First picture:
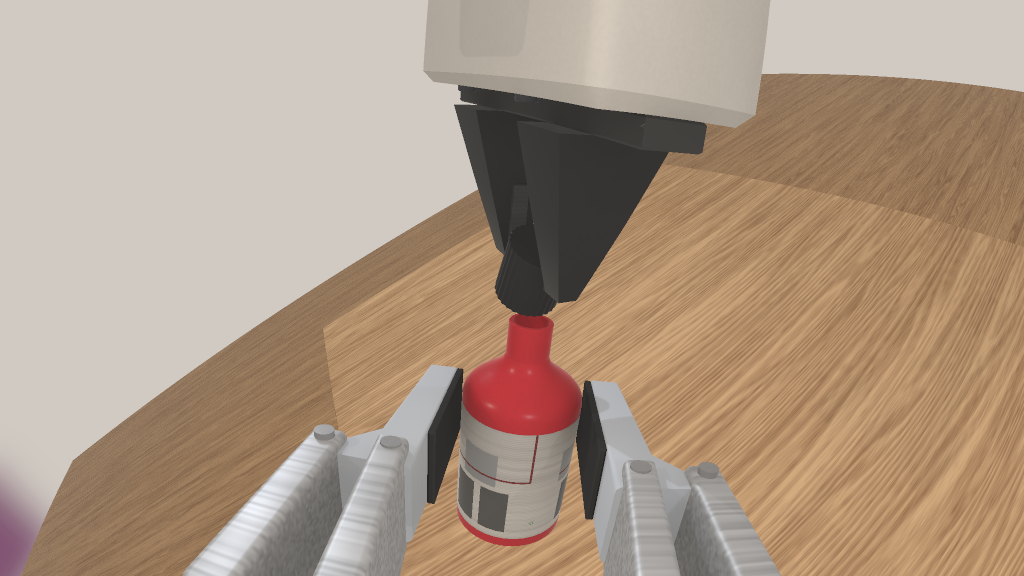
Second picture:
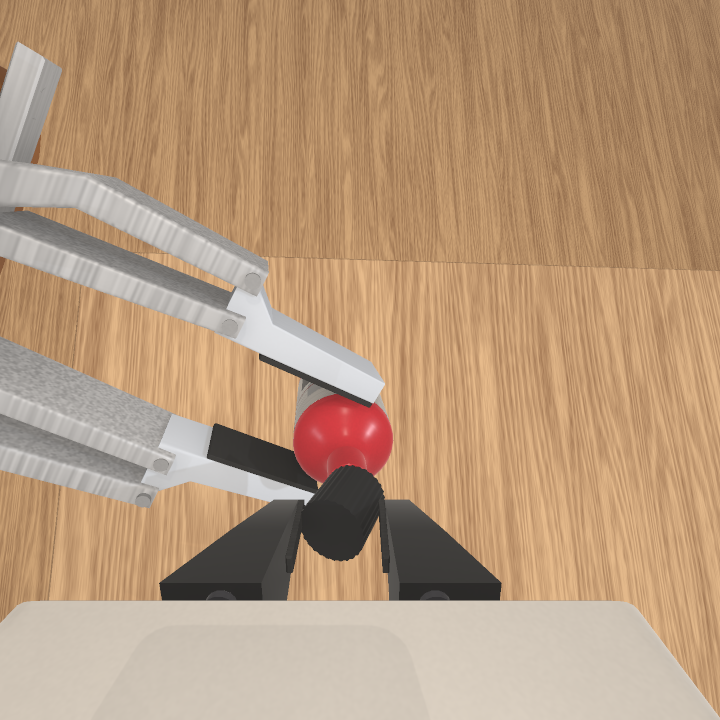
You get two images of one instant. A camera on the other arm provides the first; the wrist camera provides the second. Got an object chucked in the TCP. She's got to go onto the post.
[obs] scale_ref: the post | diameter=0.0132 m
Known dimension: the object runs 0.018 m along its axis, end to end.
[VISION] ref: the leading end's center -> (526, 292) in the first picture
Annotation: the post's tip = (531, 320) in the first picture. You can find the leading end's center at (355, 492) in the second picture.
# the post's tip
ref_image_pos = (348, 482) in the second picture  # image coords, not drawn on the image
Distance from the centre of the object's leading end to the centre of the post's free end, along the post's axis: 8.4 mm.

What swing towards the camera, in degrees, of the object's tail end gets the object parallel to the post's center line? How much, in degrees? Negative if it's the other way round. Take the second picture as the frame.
-6
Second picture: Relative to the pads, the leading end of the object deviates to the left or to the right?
Right
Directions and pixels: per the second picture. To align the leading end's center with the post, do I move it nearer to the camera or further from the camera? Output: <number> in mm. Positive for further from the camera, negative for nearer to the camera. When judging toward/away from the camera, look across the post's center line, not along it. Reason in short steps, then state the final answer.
The second picture: leading end at (355, 492), post at (348, 482)
The first picture: leading end at (526, 292), post at (531, 320)
Let g be the gap along the axis, d the offset away from the second picture's camera, and s the offset to the right in the second picture
s ≈ 1.6 mm
In the second picture it looks 3.4 mm out along the axis: 0.59 g + 0.81 d - 0.01 s = 3.4
In the first picture it looks 7.8 mm out along the axis: 0.93 g + 0.23 d + 0.3 s = 7.8
Solving: g = 8.3 mm, d = -1.8 mm
Final answer: 1.8
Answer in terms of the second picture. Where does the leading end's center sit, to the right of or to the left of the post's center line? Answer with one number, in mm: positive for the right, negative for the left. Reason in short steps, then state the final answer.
Leading end at (355, 492), post at (348, 482)
Gap along the axis ≈ 8.4 mm
Pushed straight on, it lands at (352, 476)
Its miss has a component of 5.2 px to the right
Scale that way ≈ 3.16 px/mm
Offset = 5.2 / 3.16 = 1.6 mm
Final answer: 1.6
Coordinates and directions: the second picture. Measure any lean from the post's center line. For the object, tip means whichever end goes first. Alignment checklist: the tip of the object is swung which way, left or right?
right
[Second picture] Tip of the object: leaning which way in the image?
Right
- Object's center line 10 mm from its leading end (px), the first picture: (535, 267)
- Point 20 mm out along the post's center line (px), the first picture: (539, 254)
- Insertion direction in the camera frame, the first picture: [-0.10, 0.94, 0.32]
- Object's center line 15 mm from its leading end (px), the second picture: (334, 524)
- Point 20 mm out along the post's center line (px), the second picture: (353, 526)
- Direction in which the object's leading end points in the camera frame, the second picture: [0.35, -0.26, 0.90]
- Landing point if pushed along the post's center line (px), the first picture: (523, 319)
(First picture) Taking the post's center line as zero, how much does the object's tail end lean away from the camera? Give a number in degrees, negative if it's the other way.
-24
